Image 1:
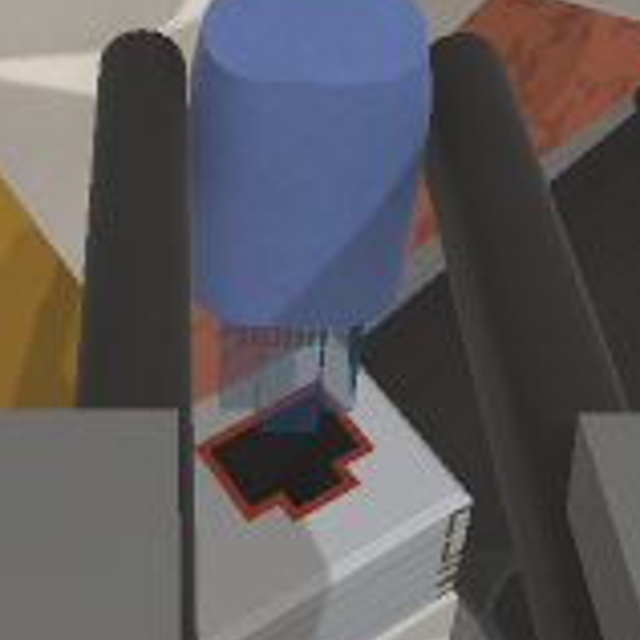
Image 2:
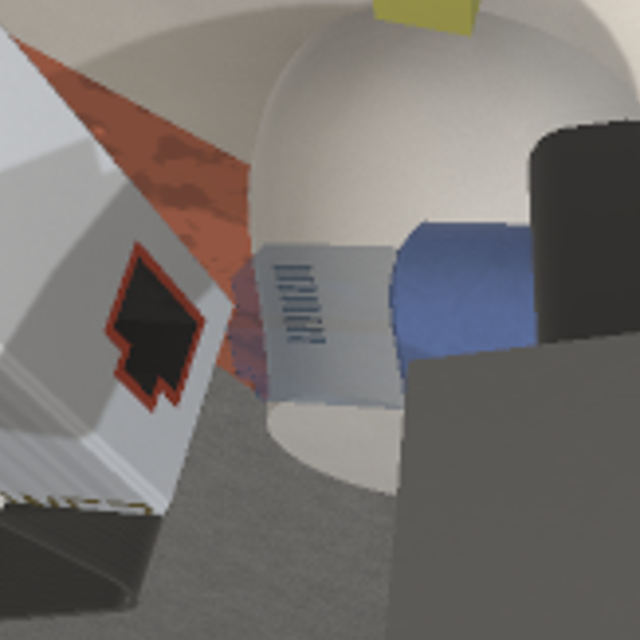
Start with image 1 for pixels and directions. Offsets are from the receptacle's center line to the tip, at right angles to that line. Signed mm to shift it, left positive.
-0.6 mm

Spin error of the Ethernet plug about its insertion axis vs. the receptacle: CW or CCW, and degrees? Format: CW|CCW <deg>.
CW 32.5
